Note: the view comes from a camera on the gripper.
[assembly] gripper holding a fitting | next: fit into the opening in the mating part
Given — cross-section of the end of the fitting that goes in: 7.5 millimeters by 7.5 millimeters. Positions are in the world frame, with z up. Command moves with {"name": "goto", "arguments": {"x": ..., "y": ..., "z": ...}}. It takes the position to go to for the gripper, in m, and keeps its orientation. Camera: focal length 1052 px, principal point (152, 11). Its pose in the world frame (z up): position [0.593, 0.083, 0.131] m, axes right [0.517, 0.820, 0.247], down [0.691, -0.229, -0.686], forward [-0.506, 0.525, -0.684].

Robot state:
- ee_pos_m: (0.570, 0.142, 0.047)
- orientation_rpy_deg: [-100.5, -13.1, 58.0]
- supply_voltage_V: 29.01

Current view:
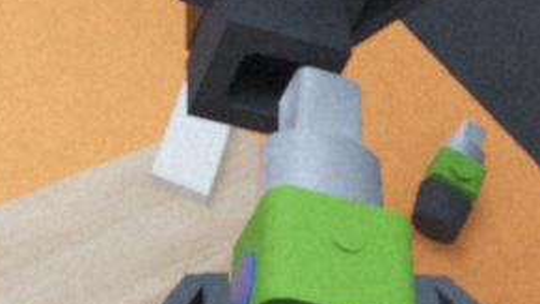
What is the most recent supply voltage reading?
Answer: 29.01 V

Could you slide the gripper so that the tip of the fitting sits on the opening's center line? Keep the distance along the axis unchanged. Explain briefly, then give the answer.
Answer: Now at (0.570, 0.142, 0.047)
Move by (-0.003, -0.004, -0.003)
x: 0.570 - 0.003 = 0.567
y: 0.142 - 0.004 = 0.138
z: 0.047 - 0.003 = 0.044
Answer: {"name": "goto", "arguments": {"x": 0.567, "y": 0.138, "z": 0.044}}
